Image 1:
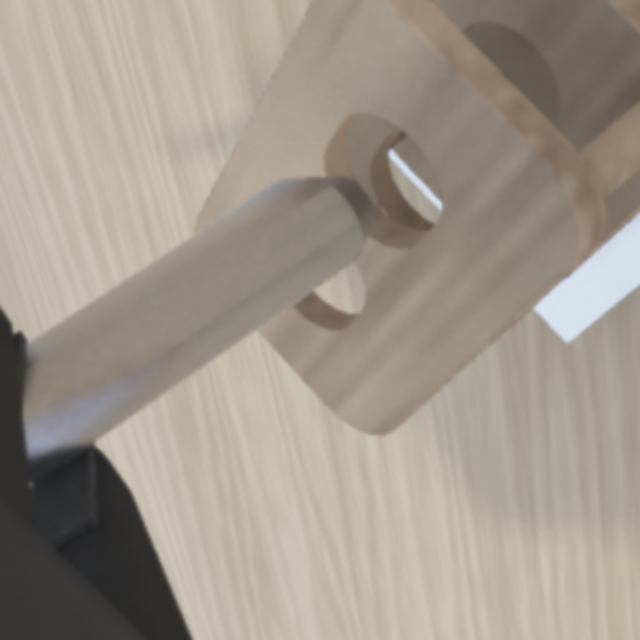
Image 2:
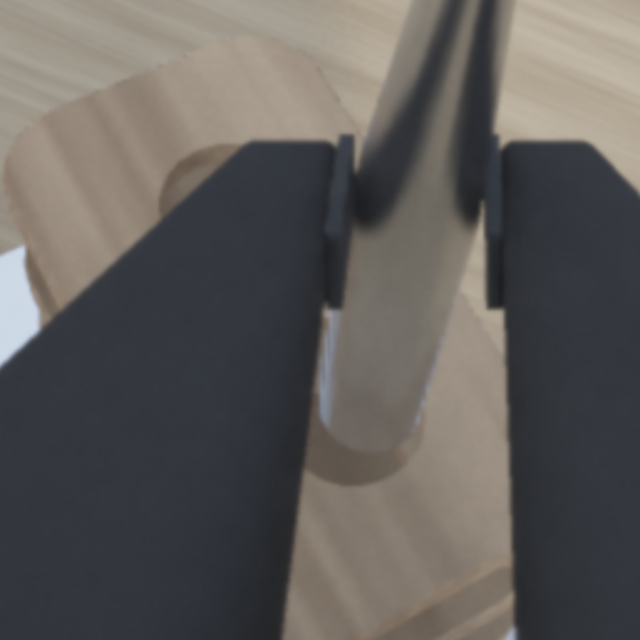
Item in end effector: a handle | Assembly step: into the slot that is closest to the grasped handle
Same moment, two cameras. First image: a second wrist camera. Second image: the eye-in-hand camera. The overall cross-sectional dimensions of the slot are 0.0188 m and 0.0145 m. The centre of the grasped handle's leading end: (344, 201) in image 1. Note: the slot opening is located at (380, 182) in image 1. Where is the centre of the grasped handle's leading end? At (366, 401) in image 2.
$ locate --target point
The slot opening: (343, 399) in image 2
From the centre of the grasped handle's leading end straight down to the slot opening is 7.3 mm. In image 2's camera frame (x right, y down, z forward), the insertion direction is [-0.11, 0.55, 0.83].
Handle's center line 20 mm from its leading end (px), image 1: (196, 300)
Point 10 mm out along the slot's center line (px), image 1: (316, 233)
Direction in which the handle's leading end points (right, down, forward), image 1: [0.77, -0.51, 0.39]
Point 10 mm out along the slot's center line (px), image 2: (346, 357)
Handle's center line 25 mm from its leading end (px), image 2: (397, 279)
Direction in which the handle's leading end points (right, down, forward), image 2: [-0.17, 0.56, 0.81]
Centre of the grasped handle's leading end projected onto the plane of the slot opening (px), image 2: (363, 430)
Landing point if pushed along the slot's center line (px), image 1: (392, 164)
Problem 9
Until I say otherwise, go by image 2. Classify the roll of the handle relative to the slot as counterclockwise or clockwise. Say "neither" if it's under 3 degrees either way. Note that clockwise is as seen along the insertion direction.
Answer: Clockwise
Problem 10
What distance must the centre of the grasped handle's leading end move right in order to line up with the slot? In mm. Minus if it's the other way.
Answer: -2
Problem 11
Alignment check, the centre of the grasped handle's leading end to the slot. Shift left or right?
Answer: Left
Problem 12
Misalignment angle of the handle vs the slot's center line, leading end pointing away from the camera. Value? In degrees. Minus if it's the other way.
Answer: -1.3
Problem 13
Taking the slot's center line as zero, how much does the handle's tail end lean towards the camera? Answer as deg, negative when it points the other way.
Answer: -1.3
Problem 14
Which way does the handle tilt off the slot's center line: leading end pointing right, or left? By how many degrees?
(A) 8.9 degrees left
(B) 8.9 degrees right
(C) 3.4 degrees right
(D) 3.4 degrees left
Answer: D
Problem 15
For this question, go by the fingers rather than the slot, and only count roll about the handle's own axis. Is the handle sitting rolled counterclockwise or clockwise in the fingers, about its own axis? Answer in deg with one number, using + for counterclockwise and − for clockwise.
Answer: +0.2
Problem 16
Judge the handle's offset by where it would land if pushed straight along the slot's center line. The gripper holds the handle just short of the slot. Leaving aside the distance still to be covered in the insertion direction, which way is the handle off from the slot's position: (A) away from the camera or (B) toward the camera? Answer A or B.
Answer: B
